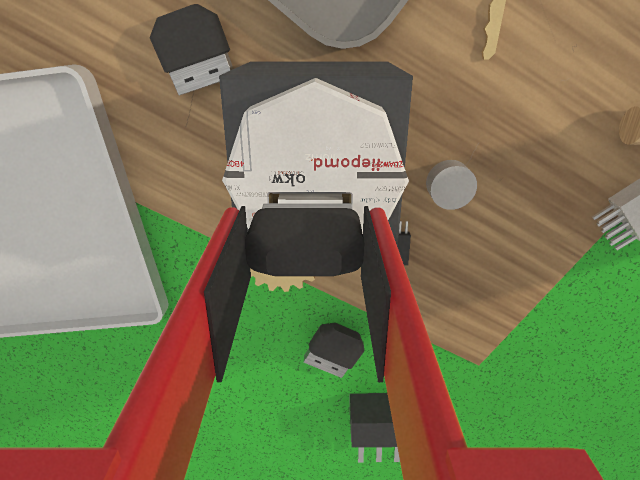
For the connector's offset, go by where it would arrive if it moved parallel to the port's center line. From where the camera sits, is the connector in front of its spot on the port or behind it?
in front
